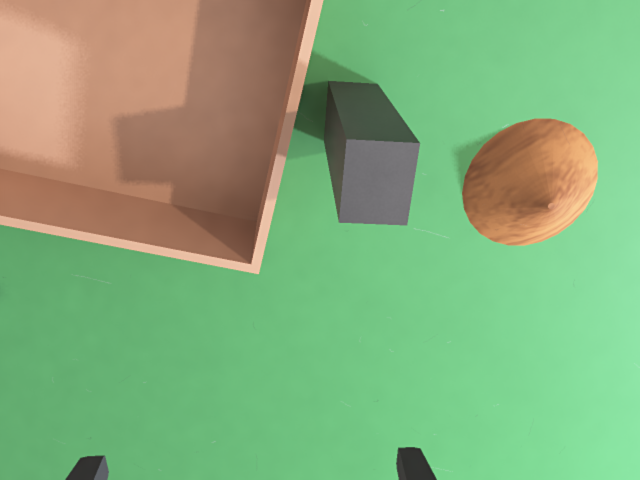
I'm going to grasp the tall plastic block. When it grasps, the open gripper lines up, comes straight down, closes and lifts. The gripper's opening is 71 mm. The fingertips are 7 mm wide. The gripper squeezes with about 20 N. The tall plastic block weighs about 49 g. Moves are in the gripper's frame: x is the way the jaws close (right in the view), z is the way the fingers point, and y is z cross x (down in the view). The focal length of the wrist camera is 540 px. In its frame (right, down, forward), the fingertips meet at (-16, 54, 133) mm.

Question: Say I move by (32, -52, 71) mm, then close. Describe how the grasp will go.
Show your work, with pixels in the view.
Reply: Open fingertips: (250, 163) and (470, 162)
Their height above the table: 81 mm
Way in: clear.
The fingers overlap it by 9 mm from their tips.
Width at the pads: 22 mm
Once gripped, the pads press on it head-on.
Weight: about 49 g
Center of mass: (361, 141), 4 mm horizontally from the middle of where it's gripped
The pads can hold that.
Answer: It's held firmly, and lifts cleanly.

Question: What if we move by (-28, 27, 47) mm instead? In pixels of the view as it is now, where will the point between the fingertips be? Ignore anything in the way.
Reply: (183, 405)

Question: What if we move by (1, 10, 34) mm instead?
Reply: (264, 393)

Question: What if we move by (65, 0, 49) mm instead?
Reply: (458, 332)

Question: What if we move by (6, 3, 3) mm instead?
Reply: (277, 457)

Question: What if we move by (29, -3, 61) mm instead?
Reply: (348, 305)

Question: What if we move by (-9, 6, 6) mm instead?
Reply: (220, 458)

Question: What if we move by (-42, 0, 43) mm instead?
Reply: (127, 351)
